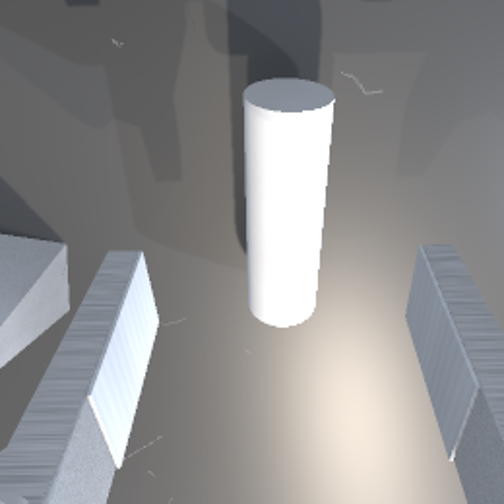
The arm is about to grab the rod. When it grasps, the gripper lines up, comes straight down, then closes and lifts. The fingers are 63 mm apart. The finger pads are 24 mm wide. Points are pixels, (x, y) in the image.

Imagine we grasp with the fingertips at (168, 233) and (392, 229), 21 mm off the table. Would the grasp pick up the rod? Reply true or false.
false
